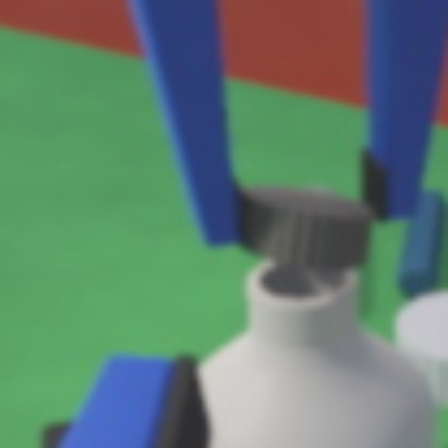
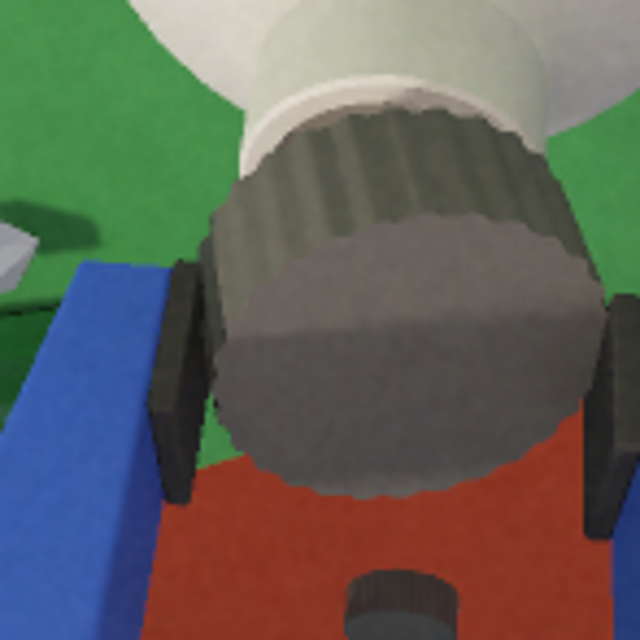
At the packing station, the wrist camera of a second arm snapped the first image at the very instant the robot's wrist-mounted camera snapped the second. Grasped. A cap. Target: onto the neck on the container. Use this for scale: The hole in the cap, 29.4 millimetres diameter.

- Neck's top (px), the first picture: (302, 278)
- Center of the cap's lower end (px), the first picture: (301, 252)
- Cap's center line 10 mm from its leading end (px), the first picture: (307, 213)
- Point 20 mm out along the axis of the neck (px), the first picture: (298, 207)
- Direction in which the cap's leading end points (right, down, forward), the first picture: [-0.17, 0.91, 0.37]
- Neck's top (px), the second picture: (390, 191)
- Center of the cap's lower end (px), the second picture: (385, 262)
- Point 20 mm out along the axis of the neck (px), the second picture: (374, 373)
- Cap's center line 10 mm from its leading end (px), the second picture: (406, 342)
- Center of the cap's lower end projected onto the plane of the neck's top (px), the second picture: (391, 194)
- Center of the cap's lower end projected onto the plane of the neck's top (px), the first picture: (303, 279)

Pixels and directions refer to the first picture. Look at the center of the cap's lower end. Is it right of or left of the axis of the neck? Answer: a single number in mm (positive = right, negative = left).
0.2

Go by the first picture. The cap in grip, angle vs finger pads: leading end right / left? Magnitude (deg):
Left, 14°

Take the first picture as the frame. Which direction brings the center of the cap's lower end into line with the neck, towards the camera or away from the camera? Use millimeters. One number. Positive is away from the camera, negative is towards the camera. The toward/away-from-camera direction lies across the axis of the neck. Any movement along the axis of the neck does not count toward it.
0.4

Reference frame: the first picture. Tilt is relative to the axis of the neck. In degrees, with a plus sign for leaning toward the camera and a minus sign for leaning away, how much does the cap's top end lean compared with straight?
-13°

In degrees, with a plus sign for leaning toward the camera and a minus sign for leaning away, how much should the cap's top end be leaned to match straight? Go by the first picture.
+13°
